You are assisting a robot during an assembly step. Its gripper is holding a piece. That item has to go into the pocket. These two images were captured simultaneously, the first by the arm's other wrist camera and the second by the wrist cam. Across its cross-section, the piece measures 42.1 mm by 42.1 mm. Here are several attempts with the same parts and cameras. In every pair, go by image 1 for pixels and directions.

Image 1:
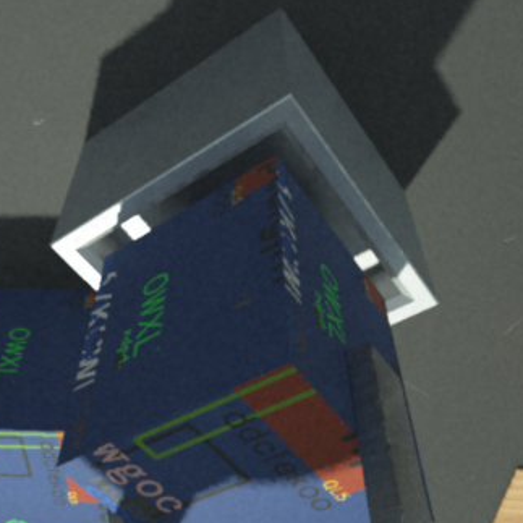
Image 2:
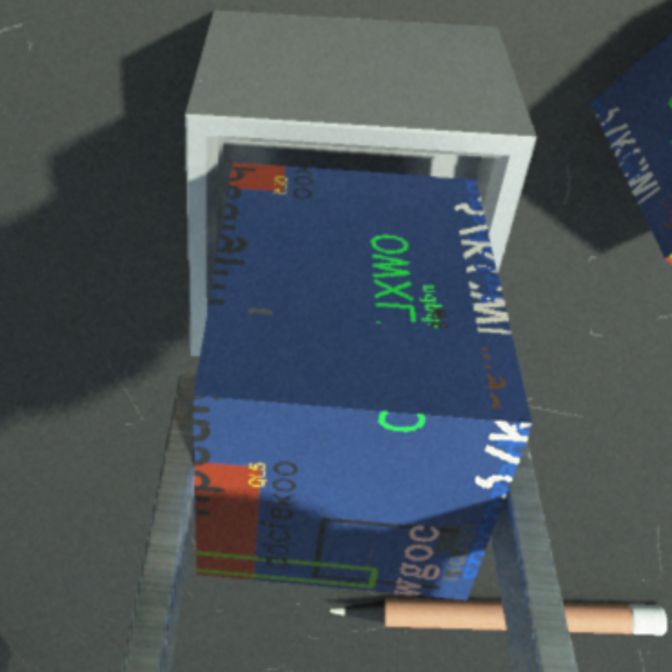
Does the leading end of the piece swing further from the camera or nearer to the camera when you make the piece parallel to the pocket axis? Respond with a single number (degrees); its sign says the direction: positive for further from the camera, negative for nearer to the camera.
0

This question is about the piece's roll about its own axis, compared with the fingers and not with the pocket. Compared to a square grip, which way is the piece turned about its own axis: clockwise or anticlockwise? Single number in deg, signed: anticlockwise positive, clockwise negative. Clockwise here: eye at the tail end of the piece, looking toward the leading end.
0

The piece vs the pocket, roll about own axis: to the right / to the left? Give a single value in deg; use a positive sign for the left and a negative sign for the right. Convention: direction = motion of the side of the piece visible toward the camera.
0

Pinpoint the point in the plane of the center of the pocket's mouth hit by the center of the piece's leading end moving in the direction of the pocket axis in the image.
(245, 275)

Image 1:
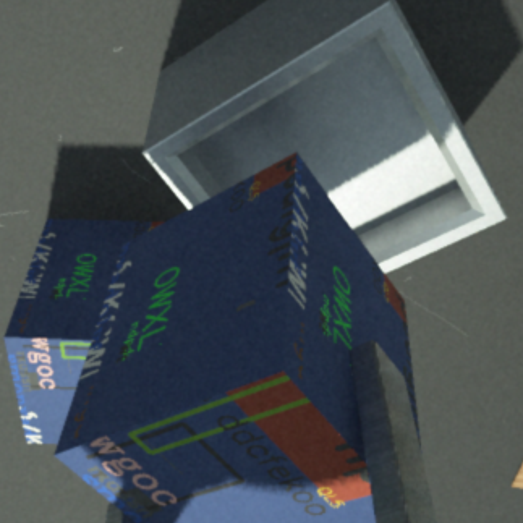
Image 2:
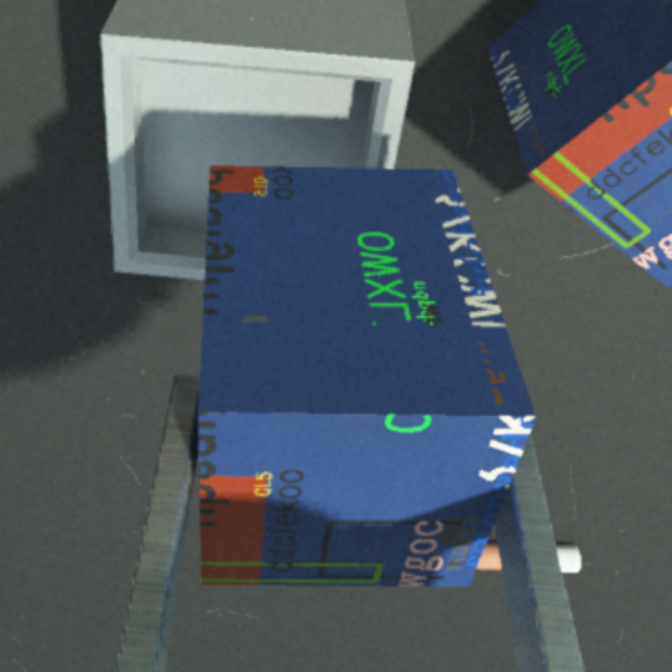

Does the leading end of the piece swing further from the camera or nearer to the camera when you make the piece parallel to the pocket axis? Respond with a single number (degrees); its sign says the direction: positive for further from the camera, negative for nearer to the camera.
1

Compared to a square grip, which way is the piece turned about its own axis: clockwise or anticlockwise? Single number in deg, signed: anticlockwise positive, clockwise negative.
0

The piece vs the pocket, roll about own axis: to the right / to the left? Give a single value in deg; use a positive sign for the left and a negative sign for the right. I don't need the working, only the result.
2

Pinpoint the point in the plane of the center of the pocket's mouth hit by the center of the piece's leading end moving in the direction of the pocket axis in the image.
(261, 213)
